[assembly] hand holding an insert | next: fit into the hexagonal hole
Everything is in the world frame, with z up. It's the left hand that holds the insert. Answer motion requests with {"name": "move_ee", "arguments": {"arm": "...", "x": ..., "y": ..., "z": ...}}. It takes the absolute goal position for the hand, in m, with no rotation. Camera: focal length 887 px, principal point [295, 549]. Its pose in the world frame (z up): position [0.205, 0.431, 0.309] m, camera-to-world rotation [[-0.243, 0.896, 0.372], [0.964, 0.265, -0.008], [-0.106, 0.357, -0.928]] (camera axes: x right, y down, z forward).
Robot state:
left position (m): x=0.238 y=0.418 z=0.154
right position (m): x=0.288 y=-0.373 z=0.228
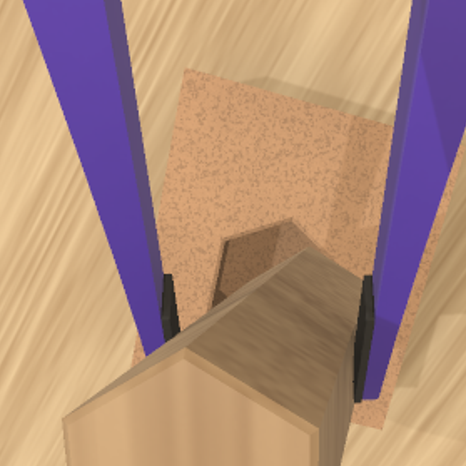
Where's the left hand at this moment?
x=0.238 y=0.418 z=0.154
